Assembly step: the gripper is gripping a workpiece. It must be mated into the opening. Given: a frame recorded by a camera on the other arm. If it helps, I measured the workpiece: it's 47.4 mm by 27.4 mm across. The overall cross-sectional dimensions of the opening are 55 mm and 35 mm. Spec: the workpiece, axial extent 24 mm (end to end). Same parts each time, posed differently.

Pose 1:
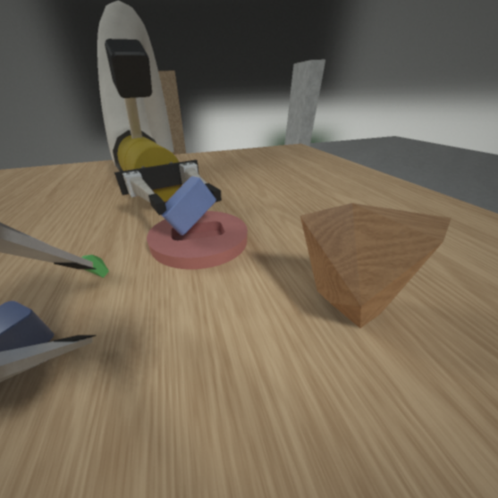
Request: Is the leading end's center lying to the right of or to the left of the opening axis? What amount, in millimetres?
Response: Right, 0.1 mm
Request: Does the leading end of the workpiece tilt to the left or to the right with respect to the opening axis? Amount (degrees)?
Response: Right, 33°
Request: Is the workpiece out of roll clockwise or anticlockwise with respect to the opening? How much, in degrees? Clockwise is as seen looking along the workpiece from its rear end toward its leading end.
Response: Anticlockwise, 17°
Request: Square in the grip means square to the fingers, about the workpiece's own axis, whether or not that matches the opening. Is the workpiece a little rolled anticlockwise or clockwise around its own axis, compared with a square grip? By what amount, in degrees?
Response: Clockwise, 3°

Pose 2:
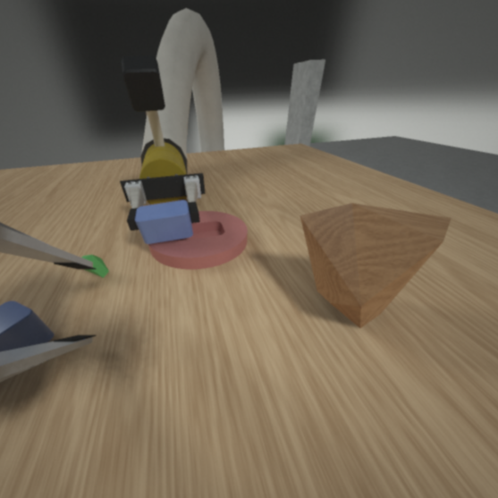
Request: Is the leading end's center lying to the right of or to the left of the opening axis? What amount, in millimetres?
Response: Left, 28.9 mm
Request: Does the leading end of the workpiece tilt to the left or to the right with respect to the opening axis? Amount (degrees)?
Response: Right, 3°
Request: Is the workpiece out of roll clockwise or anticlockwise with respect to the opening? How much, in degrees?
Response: Clockwise, 2°
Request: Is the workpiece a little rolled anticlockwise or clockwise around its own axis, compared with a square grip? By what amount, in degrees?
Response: Clockwise, 1°

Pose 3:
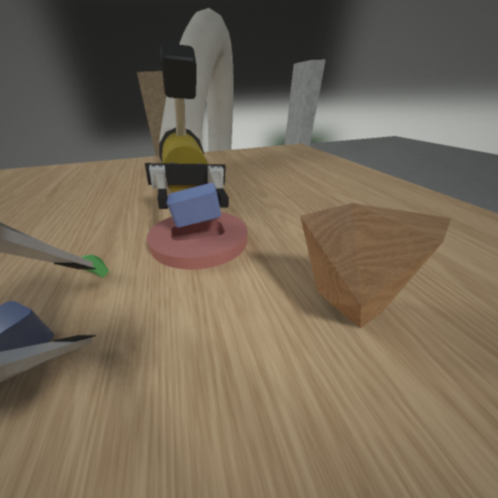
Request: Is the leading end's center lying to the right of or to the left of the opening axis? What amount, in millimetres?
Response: Right, 2.7 mm
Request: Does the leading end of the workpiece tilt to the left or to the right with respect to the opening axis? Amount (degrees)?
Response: Right, 10°
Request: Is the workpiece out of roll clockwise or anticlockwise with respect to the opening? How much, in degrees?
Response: Clockwise, 5°
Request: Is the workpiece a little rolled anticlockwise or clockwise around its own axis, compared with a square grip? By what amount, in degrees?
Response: Clockwise, 5°

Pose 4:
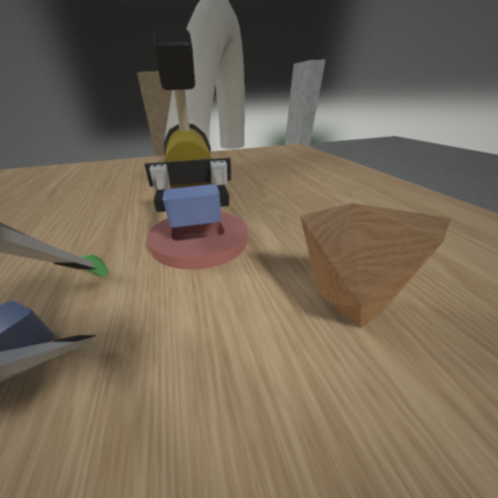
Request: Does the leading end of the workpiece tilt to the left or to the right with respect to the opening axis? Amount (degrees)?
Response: Right, 1°
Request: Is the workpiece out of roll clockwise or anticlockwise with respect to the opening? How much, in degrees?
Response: Clockwise, 3°
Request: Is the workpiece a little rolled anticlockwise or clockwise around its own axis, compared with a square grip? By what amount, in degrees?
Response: 0°
